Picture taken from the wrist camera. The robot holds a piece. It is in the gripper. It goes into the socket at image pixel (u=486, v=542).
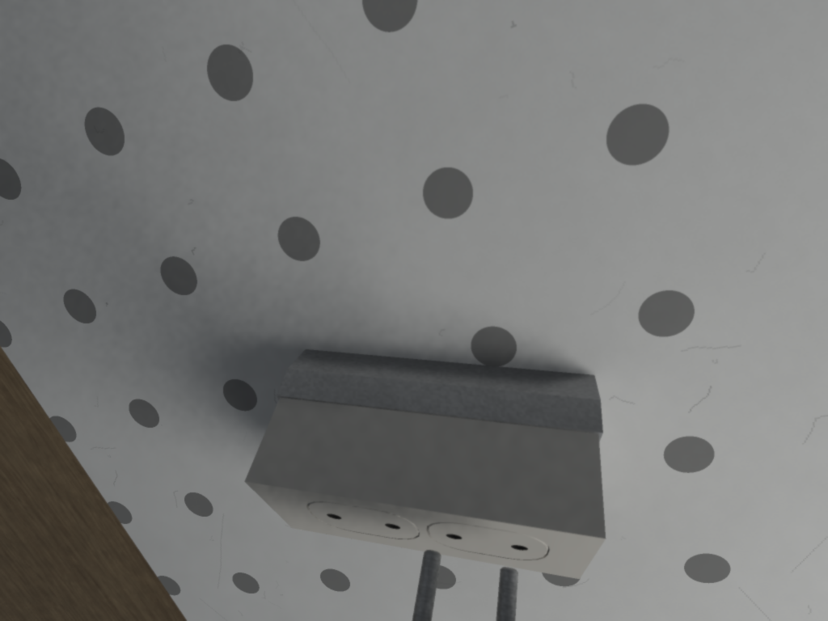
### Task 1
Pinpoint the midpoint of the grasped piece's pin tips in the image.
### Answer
[470, 560]
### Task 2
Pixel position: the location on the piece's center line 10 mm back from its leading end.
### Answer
[465, 606]
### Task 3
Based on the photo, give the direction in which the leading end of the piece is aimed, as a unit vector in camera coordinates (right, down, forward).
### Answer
[0.20, -0.78, 0.59]
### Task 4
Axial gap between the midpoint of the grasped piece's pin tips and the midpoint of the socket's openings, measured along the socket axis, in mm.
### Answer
10.1 mm
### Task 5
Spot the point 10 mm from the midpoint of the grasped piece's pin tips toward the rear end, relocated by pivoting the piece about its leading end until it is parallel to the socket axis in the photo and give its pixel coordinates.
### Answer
[466, 606]
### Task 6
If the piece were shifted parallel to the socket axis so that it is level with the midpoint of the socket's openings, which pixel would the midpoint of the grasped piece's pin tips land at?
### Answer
[475, 517]
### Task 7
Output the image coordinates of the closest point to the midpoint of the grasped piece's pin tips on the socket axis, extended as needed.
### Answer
[483, 580]
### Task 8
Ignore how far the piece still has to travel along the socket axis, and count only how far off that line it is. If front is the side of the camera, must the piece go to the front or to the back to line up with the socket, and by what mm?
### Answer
To the back, 20.5 mm.
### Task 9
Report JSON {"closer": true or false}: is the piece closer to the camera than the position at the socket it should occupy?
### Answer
{"closer": true}
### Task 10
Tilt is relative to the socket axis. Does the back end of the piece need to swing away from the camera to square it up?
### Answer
No
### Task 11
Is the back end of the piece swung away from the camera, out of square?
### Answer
Yes
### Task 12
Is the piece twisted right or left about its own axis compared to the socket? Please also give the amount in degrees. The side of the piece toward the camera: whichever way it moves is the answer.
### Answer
Right, 7°
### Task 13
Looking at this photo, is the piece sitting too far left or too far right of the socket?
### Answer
It's sitting too far left.
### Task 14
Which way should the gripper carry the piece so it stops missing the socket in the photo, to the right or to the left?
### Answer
It should carry it to the right.
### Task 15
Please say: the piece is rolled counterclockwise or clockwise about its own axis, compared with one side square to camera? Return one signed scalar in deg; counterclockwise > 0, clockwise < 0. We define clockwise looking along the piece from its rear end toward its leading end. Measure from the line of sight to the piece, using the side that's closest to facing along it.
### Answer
-4
